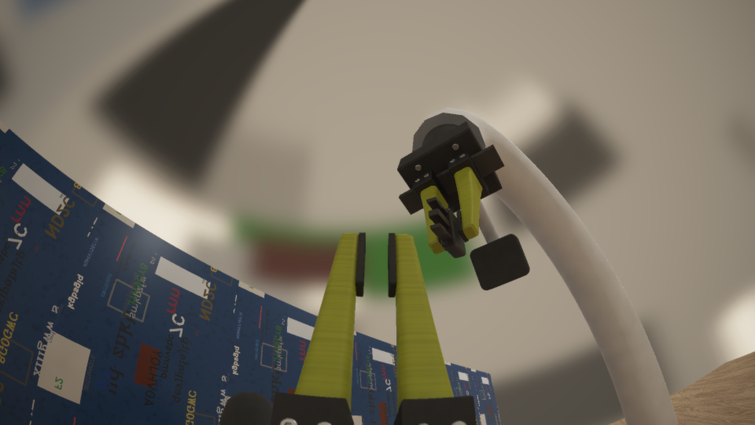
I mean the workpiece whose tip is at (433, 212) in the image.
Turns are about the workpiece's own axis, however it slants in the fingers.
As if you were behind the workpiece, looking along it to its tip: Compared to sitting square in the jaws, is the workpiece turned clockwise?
no
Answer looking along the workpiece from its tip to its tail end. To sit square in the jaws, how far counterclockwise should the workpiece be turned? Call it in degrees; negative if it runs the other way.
8
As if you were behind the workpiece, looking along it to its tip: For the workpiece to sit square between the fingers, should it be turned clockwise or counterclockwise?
clockwise
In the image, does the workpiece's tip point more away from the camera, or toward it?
toward
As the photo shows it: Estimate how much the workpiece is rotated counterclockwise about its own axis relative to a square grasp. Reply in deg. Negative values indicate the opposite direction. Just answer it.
-8
